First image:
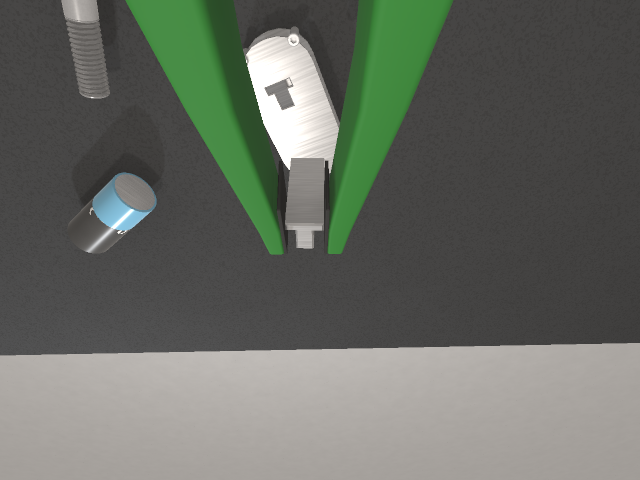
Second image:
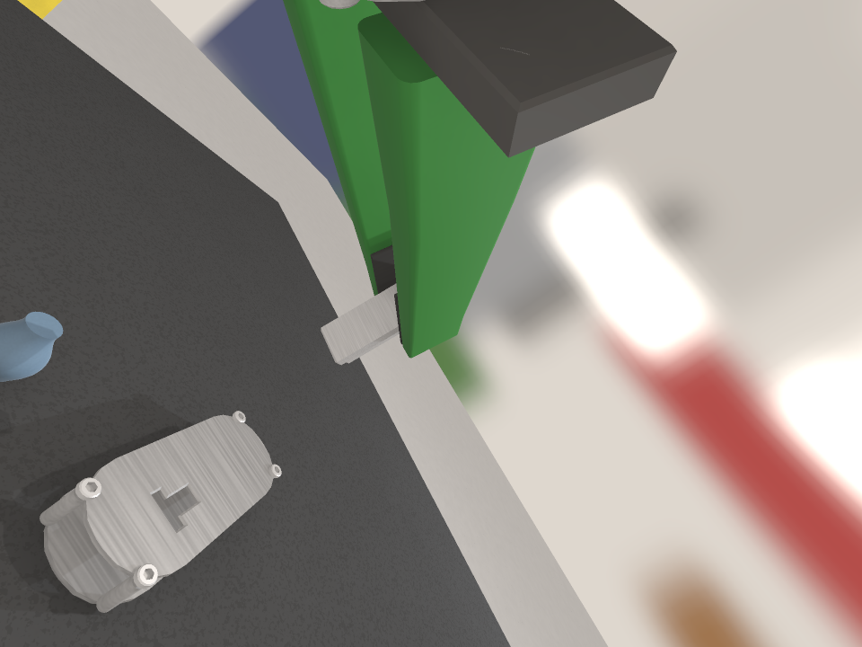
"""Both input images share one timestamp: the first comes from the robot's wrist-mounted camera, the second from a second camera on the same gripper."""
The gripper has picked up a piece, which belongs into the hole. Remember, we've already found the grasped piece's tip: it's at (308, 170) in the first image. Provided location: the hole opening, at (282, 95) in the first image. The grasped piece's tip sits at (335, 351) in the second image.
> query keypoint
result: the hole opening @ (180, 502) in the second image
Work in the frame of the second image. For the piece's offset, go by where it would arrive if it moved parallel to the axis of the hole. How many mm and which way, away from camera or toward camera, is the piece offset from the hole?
11.2 mm away from the camera.
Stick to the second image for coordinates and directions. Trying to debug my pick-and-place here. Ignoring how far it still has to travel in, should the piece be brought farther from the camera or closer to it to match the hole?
Closer
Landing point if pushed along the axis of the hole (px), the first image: (309, 104)
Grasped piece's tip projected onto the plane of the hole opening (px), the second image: (180, 461)
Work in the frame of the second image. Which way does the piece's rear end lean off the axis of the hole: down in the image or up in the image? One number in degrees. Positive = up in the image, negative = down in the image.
-5
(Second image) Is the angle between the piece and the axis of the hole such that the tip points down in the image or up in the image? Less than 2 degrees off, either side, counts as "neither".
Up
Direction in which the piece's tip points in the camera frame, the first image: [0.01, -0.76, 0.65]
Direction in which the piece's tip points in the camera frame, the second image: [-0.86, 0.51, 0.01]
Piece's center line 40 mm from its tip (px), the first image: (304, 236)
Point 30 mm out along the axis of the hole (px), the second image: (243, 457)
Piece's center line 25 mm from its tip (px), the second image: (395, 316)
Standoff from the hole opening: 75.3 mm
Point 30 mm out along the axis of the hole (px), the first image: (279, 117)
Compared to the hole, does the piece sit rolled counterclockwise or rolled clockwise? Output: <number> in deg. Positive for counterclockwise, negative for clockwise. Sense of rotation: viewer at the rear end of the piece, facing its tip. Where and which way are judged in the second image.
-21
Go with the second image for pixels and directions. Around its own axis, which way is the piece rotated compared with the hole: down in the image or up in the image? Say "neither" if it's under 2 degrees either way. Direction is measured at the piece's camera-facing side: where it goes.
Up
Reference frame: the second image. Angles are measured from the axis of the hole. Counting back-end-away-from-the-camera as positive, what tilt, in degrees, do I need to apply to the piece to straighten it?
-7 degrees
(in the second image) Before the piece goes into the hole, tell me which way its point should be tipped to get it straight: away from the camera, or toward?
Away
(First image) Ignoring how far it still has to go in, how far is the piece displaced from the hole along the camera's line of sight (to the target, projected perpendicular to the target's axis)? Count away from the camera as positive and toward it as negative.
+3.2 mm
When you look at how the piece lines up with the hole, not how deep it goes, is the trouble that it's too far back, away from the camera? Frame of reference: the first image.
Yes
